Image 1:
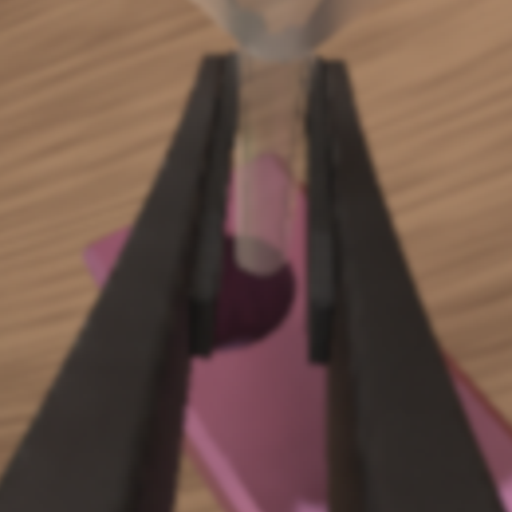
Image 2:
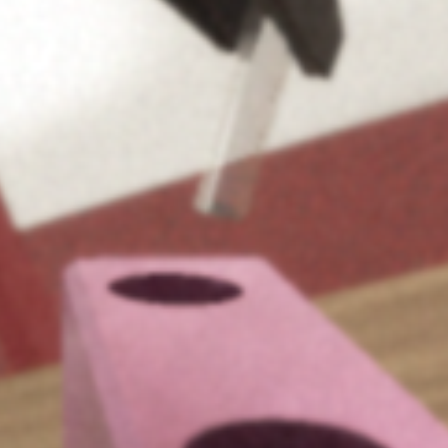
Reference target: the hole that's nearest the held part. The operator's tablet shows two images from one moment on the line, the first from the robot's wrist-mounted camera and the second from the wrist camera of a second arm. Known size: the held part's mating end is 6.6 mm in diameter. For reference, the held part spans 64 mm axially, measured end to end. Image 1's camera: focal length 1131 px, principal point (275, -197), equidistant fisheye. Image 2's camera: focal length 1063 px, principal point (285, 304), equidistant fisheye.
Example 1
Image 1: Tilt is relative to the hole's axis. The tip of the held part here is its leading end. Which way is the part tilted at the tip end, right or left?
Left
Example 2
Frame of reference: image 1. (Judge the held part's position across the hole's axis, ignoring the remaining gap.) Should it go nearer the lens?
No
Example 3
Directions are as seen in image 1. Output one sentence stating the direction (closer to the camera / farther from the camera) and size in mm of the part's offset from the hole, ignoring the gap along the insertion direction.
The part is 3.2 mm closer to the camera.
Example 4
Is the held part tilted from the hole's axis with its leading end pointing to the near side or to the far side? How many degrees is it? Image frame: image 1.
Near side, 1°
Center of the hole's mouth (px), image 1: (225, 291)
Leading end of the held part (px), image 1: (261, 253)
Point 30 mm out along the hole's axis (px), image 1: (167, 115)
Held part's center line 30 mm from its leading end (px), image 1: (278, 32)
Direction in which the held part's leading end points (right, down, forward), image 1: [-0.06, 0.87, 0.48]
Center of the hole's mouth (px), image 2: (175, 288)
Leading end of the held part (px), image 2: (220, 212)
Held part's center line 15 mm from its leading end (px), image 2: (257, 79)
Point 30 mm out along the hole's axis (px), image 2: (188, 22)
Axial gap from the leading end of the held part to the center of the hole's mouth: 9.6 mm
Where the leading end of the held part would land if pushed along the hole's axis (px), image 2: (215, 297)
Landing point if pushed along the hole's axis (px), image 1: (275, 301)
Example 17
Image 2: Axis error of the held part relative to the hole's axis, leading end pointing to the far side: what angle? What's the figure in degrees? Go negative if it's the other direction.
0
